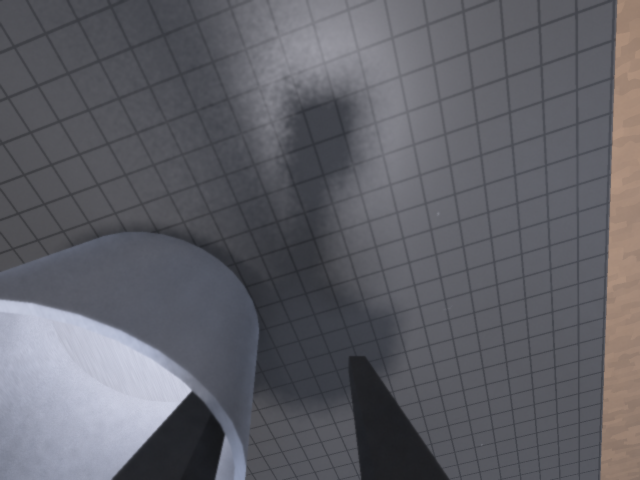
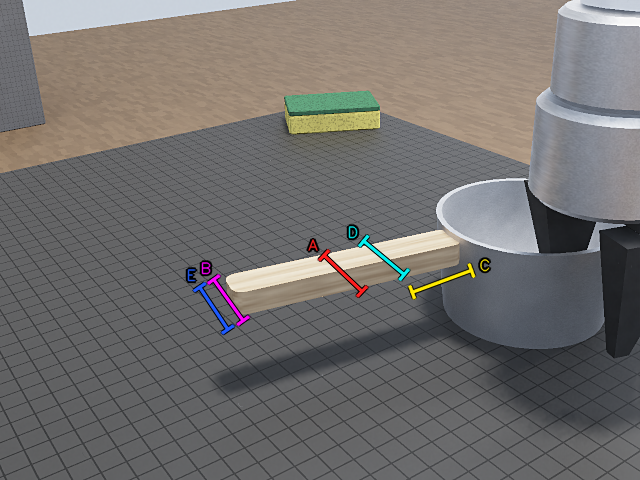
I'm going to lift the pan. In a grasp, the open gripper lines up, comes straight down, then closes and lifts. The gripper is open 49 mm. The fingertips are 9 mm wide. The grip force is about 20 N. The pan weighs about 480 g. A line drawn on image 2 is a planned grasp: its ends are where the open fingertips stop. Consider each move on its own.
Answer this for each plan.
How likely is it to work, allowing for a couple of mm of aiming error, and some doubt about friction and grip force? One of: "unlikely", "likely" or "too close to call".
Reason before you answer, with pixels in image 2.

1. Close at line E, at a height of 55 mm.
Open fingertips: (199, 287) and (227, 329)
Way in: clear.
Between the pads: nothing. They close 7 mm to the side of it.
Answer: unlikely

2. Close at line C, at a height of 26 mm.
Open fingertips: (412, 292) and (471, 270)
Way in: a finger hits the pan at (417, 241).
Answer: unlikely
